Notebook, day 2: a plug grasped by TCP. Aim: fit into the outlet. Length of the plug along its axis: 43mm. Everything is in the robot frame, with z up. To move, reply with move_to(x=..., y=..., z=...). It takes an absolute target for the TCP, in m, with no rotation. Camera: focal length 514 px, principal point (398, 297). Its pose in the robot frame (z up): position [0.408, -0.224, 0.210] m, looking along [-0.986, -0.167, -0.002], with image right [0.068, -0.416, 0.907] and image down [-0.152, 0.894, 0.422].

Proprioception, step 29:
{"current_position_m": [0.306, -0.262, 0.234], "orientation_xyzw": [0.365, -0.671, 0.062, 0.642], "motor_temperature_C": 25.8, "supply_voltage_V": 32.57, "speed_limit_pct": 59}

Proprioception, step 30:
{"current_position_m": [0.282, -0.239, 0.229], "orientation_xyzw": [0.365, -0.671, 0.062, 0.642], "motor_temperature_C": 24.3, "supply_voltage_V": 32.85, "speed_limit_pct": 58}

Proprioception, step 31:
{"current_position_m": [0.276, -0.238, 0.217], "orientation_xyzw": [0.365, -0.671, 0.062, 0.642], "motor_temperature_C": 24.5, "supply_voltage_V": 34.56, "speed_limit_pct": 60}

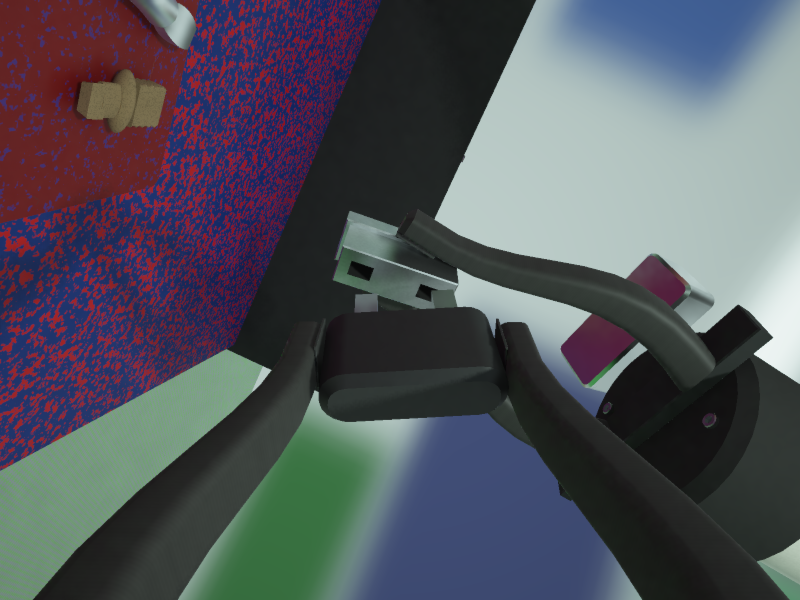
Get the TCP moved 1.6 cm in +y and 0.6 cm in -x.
move_to(x=0.270, y=-0.222, z=0.217)
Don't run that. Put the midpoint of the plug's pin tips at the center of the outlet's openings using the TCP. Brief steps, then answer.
Now at [0.276, -0.238, 0.217]
Move by [-0.006, -0.004, -0.004]
x: 0.276 - 0.006 = 0.270
y: -0.238 - 0.004 = -0.242
z: 0.217 - 0.004 = 0.213
Final answer: move_to(x=0.270, y=-0.242, z=0.213)
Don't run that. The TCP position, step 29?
[0.306, -0.262, 0.234]
